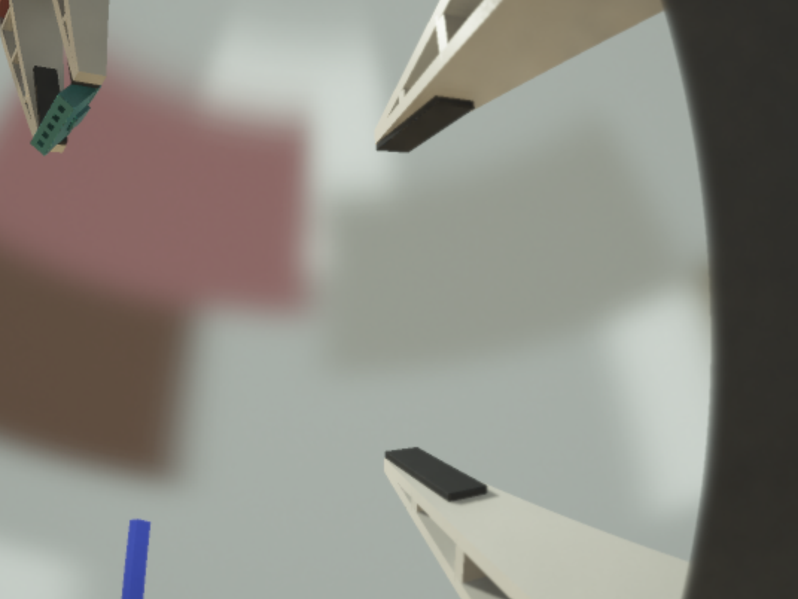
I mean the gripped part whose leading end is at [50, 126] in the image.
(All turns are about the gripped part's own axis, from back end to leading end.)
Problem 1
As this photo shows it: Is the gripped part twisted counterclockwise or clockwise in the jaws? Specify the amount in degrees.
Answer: 3 deg clockwise
